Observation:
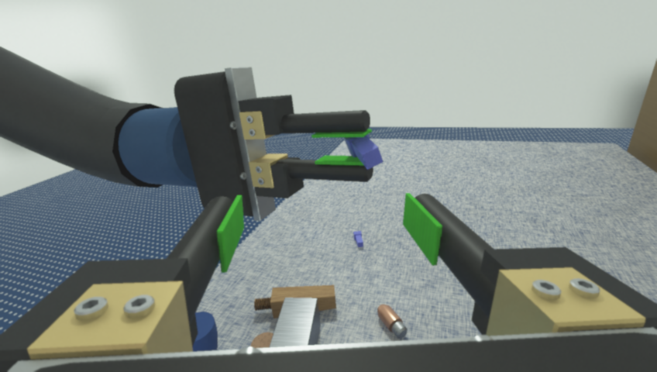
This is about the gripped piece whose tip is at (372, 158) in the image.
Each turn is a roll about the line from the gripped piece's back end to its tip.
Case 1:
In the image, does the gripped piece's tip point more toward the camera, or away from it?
toward

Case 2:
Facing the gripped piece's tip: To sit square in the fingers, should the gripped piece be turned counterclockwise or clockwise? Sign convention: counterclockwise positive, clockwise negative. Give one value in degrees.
-18

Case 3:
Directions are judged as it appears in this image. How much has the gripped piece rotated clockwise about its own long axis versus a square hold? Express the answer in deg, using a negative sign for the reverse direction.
-18

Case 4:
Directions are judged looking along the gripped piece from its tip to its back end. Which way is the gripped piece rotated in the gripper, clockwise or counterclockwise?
counterclockwise
